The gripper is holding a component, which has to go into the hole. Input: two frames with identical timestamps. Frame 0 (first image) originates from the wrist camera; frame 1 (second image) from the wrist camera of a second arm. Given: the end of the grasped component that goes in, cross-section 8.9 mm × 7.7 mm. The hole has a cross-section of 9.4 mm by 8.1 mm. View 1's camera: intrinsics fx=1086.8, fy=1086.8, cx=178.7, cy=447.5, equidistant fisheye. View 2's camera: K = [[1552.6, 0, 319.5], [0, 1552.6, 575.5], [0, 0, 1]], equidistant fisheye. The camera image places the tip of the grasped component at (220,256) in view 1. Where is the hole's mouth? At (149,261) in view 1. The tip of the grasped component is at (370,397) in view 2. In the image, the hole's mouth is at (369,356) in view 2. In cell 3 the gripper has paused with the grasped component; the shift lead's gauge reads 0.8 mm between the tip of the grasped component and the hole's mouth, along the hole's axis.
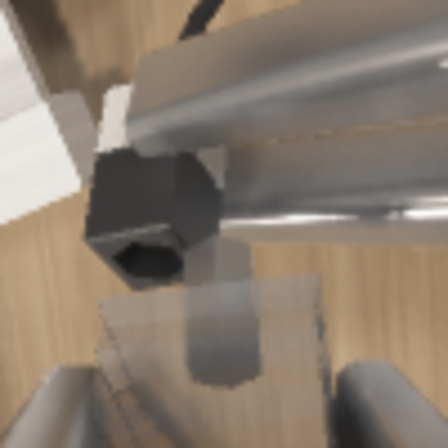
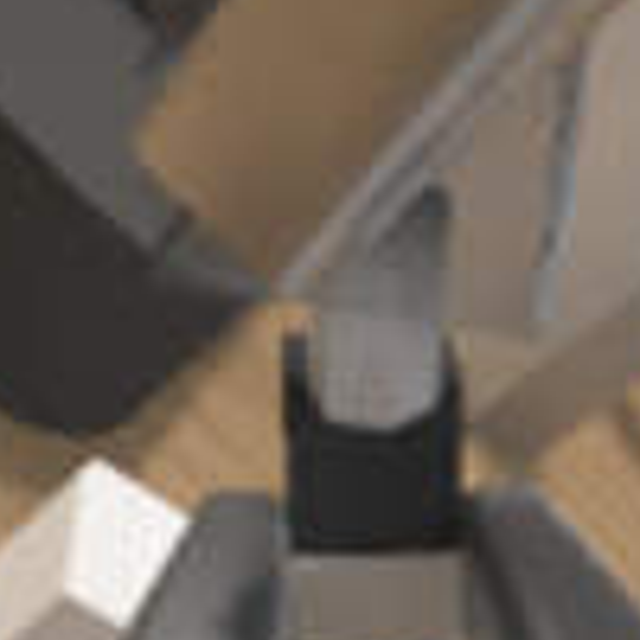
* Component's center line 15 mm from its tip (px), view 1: (224,365)
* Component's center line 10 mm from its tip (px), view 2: (377,264)
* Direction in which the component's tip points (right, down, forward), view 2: [-0.03, 0.79, 0.61]
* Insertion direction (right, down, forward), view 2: [0.02, 0.87, 0.50]
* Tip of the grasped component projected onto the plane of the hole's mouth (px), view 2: (370,407)
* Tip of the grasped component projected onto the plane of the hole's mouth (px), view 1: (220,251)
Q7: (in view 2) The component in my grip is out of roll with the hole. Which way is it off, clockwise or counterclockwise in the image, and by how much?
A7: Clockwise, by 15°.
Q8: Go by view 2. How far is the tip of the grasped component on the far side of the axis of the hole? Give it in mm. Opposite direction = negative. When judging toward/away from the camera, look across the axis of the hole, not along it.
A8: -9.2
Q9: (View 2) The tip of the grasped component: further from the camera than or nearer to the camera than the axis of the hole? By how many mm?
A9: 9.2 mm nearer
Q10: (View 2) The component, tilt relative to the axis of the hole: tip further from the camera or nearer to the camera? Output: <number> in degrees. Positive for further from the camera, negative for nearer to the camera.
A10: 8
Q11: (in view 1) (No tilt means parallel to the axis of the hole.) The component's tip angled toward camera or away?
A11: away
